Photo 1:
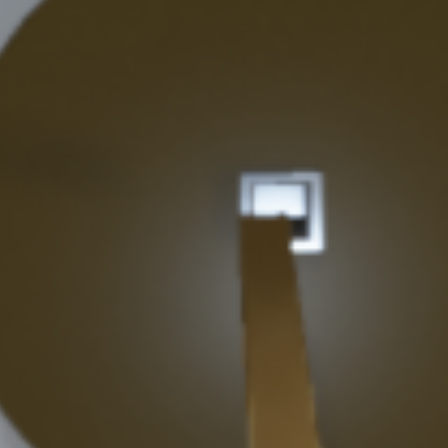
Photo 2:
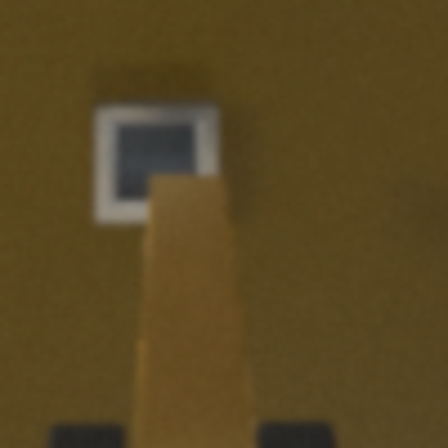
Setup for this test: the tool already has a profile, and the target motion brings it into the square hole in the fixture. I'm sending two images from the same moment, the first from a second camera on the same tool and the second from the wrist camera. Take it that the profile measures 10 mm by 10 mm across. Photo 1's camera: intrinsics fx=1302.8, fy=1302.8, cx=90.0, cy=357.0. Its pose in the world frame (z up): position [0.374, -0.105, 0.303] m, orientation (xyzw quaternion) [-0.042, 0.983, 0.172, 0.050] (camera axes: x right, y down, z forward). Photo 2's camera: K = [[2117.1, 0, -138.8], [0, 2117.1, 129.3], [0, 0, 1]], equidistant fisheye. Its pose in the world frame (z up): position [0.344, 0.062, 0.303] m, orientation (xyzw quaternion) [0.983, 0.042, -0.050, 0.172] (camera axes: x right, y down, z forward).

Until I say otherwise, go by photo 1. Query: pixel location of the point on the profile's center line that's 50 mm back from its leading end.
[274, 356]
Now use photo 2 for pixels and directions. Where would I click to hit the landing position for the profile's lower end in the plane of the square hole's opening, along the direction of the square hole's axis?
[183, 163]
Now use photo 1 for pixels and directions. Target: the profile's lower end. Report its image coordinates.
[263, 235]
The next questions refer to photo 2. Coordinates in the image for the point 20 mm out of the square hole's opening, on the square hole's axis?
[159, 219]
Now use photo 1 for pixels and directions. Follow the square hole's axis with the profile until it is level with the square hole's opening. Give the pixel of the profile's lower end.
[262, 214]
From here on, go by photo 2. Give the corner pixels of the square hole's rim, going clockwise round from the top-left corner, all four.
[115, 127], [197, 126], [197, 202], [116, 203]
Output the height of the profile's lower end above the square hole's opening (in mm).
18 mm
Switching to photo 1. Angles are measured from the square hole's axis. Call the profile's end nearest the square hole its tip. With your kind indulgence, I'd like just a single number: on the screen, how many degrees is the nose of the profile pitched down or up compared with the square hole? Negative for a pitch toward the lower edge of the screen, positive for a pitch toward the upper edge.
+9.9°
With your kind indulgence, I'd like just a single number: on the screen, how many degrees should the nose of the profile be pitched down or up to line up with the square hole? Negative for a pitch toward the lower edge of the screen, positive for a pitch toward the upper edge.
-9.9°
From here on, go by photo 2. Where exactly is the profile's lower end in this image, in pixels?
[187, 211]
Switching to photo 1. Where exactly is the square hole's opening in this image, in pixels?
[280, 212]
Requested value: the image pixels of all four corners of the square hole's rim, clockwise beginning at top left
[253, 187], [307, 185], [307, 237], [254, 238]
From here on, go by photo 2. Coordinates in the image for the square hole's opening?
[156, 165]
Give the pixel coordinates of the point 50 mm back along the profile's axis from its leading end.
[190, 305]
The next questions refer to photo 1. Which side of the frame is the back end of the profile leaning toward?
Right
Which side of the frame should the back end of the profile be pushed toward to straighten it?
Left
